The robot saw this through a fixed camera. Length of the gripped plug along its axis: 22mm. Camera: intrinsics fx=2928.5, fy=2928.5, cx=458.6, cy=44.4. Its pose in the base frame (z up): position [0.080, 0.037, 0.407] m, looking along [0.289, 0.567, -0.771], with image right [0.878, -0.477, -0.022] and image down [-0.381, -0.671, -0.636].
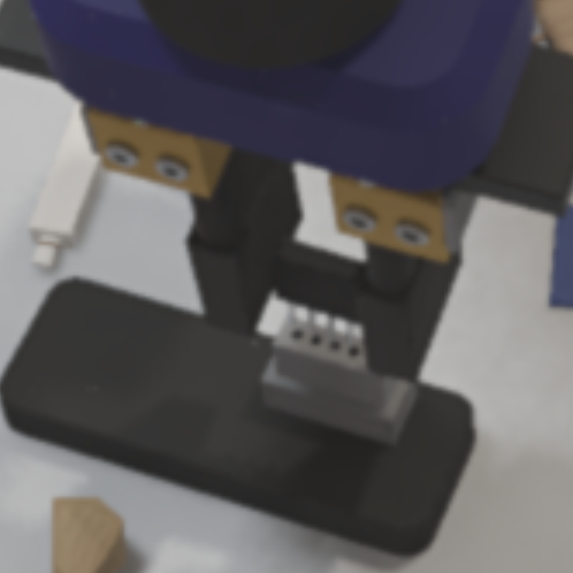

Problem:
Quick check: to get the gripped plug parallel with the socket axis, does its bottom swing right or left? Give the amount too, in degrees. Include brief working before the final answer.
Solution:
Bottom at (330, 334)
20 mm back along its center line: (333, 268)
If it were straight, that would be at (323, 265)
The difference has a component of 9.5 px right
At about 6.17 px/mm, that's 9.5 / 6.17 = 1.5 mm
Its back end leans asin(1.5 / 20) = 4° that way, so its bottom points left
Answer: Right, 4°

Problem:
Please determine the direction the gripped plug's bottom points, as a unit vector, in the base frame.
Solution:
[-0.06, 0.06, -1.00]

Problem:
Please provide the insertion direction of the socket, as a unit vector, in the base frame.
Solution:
[0.00, 0.00, -1.00]

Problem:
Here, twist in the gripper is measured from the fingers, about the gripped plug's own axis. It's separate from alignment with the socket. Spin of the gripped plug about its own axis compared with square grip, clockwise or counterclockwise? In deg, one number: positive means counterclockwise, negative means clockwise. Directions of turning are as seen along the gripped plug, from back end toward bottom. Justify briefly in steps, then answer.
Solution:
Across its bottom, its midline runs from (287, 321) to (373, 348)
Square in the fingers, that would run from (287, 321) to (373, 348)
So it's rolled about 0°
Answer: 0

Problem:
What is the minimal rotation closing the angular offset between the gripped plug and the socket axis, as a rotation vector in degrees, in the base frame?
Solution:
[-3, -3, 0]

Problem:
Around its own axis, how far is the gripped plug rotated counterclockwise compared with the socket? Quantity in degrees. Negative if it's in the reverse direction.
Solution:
2

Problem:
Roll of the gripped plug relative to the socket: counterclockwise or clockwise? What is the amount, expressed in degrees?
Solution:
Counterclockwise, 2°

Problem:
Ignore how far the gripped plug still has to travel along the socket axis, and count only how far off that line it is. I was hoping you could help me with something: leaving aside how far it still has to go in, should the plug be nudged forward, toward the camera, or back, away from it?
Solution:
back

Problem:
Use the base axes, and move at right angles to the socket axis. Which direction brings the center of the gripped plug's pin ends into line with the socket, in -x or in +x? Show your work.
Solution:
Move right ≈ 0.5 mm, along [0.93, -0.38, 0.00]
Move away from the camera ≈ 6.1 mm, along [0.38, 0.93, 0.00]
x: 0.5 × 0.93 + 6.1 × 0.38 = 2.8 mm
Answer: +x

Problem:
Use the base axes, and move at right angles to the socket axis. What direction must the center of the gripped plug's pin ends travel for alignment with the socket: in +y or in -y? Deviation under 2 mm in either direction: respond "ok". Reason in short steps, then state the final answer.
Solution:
Move right ≈ 0.5 mm, along [0.93, -0.38, 0.00]
Move away from the camera ≈ 6.1 mm, along [0.38, 0.93, 0.00]
y: 0.5 × -0.38 + 6.1 × 0.93 = 5.5 mm
Answer: +y

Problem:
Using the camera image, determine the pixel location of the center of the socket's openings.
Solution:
(334, 345)

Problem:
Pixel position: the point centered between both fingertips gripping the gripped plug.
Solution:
(334, 290)

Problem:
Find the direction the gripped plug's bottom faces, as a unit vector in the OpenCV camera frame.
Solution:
[-0.06, 0.62, 0.78]

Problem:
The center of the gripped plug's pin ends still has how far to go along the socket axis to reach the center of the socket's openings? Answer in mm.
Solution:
12.3 mm

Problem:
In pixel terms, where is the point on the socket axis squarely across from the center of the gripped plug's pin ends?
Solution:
(330, 304)

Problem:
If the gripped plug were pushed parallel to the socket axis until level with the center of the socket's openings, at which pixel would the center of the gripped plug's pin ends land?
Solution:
(334, 375)
